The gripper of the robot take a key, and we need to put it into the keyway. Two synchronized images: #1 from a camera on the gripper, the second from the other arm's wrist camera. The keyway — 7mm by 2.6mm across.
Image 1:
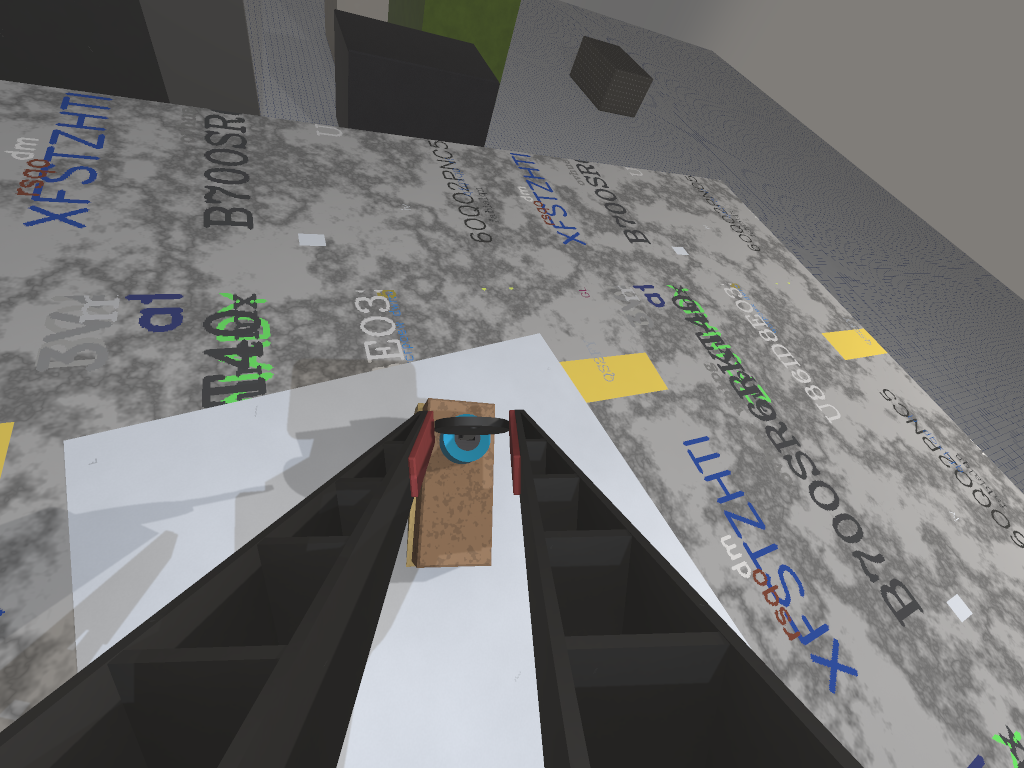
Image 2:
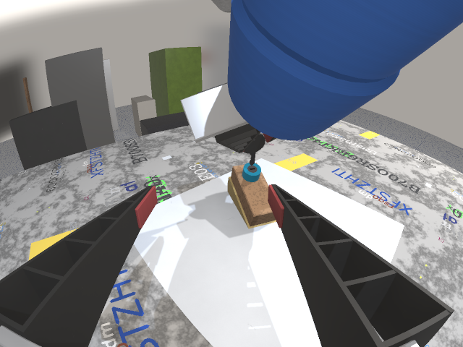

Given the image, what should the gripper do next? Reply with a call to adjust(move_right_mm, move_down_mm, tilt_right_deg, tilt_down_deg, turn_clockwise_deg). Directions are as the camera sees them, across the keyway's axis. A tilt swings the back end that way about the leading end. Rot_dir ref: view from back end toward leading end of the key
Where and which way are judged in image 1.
adjust(3.6, -1.7, 8, -2, 2)

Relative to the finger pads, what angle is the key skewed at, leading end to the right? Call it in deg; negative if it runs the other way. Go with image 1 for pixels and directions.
-9
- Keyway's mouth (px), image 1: (467,437)
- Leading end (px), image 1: (464,437)
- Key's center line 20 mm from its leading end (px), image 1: (468,432)
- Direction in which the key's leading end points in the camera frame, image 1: [-0.18, 0.23, 0.96]
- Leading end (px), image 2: (251,164)
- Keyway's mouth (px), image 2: (252,168)
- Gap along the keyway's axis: 10.2 mm
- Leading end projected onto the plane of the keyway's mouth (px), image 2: (250,170)
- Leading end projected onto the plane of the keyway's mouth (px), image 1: (459,440)
